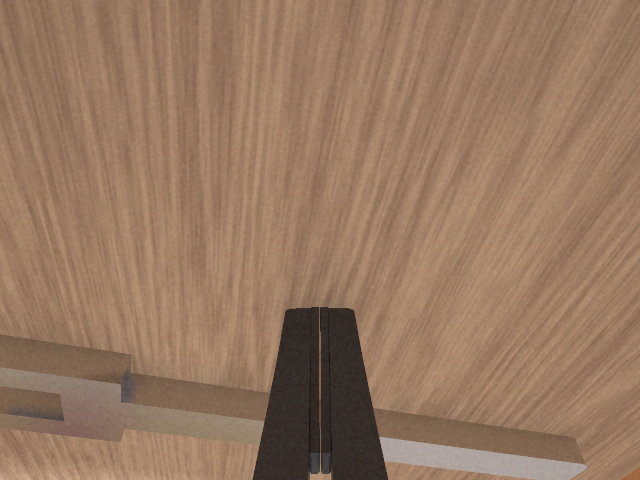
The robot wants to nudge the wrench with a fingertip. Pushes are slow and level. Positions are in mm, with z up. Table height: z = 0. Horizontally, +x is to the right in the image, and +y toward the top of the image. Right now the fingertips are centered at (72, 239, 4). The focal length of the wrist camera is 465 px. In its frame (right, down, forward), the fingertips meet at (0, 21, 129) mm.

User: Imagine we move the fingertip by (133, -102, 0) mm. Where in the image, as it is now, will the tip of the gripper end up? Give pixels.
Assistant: (633, 470)

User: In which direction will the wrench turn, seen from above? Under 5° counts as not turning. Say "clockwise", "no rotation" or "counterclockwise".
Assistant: no rotation
